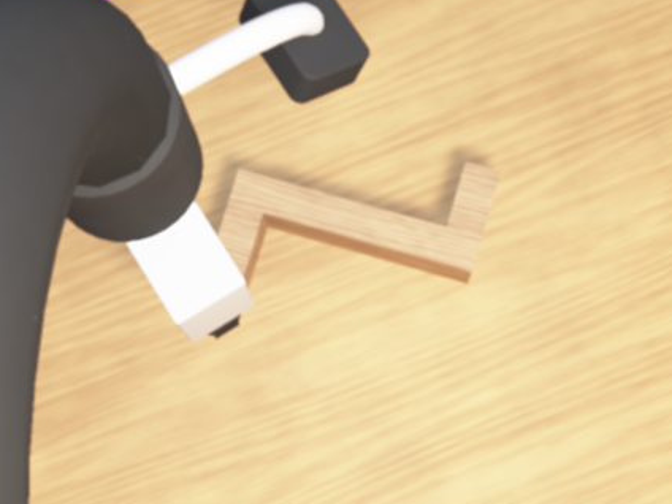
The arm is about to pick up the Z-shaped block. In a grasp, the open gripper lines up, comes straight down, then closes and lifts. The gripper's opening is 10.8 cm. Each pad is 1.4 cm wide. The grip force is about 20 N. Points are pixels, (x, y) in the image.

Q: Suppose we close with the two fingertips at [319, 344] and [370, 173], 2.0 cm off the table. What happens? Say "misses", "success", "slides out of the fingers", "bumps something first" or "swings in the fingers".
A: success
